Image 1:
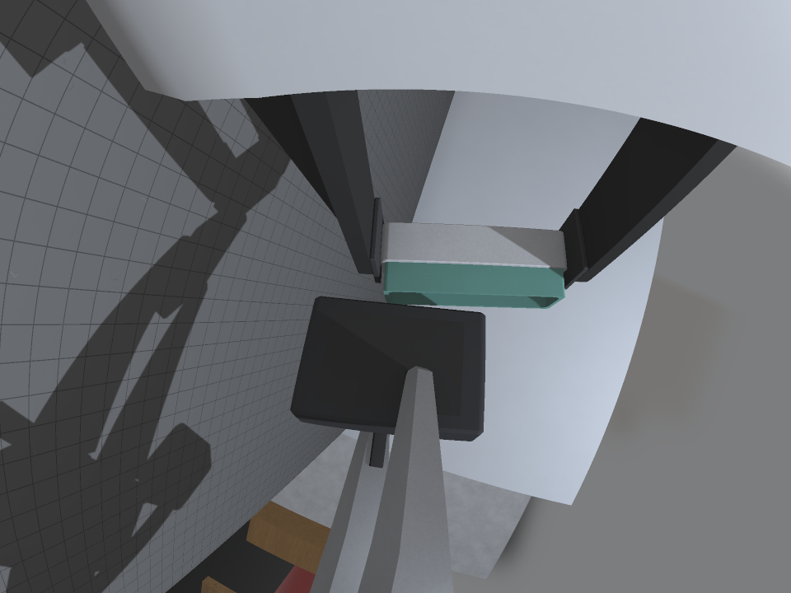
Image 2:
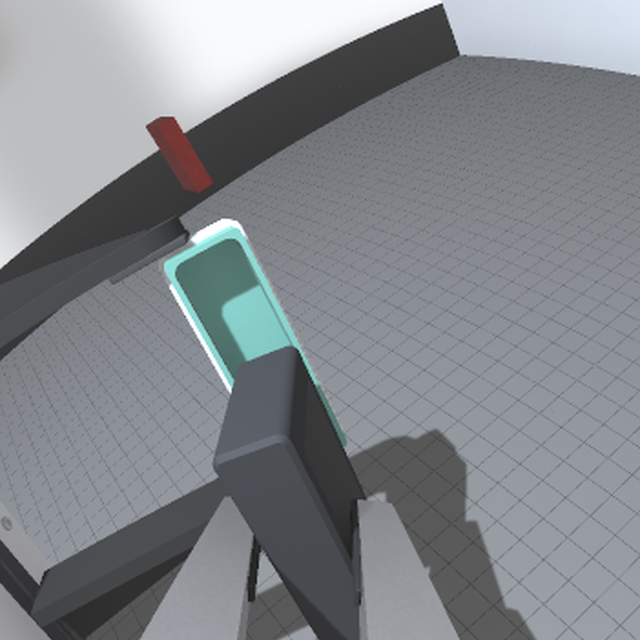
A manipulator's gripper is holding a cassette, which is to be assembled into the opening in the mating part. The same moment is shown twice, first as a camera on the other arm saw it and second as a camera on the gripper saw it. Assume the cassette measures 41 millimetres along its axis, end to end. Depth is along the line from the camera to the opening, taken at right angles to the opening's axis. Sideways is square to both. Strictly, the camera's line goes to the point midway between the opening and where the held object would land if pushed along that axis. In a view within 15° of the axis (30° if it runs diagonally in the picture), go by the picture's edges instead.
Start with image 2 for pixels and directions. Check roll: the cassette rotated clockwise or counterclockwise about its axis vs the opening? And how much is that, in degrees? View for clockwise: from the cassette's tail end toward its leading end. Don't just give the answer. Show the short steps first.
Across its leading end, its midline runs from (289, 460) to (338, 444)
Matched to the opening, that would run from (289, 461) to (338, 443)
So it's rolled about 2° clockwise
Answer: clockwise, 2°

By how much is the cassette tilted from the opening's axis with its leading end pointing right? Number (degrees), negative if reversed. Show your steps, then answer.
Leading end at (313, 452)
30 mm back along its center line: (311, 528)
If it were straight, that would be at (345, 506)
The difference has a component of 40.3 px left
At about 4.76 px/mm, that's 40.3 / 4.76 = 8.5 mm
Its tail end leans asin(8.5 / 30) = 16° that way, so its leading end points right
Answer: 16

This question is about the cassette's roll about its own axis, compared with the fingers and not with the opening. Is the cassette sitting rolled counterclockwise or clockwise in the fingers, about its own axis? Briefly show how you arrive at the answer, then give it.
Across its leading end, its midline runs from (289, 460) to (338, 444)
Square in the fingers, that would run from (287, 451) to (340, 453)
So it's rolled about 24° counterclockwise
Answer: counterclockwise

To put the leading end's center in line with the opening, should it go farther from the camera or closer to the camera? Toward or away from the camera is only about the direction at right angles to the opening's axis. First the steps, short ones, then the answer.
Image 2: leading end at (313, 452), opening at (261, 359)
Image 1: leading end at (399, 313), opening at (473, 300)
Let g be the gap along the axis, d the offset away from image 2's camera, and s the offset to the right in image 2
s ≈ -0.6 mm
In image 2 it looks 26.4 mm out along the axis: 0.28 g + 0.96 d + 0.01 s = 26.4
In image 1 it looks 4.3 mm out along the axis: 0.97 g - 0.03 d + 0.24 s = 4.3
Solving: g = 5.4 mm, d = 25.9 mm
Answer: closer

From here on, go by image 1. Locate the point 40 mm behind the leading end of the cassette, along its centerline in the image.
(385, 426)

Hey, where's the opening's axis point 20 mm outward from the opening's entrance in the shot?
(473, 357)

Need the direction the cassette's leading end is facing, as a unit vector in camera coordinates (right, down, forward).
[0.11, -0.86, 0.50]

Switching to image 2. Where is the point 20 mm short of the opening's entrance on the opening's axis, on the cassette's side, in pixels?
(275, 382)

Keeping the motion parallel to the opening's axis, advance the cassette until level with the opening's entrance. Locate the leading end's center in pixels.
(309, 444)

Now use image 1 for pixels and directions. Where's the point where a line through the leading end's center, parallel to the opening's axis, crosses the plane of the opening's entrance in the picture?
(400, 298)

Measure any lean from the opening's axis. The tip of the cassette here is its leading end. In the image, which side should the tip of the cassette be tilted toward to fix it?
Left

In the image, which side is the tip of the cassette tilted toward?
Right
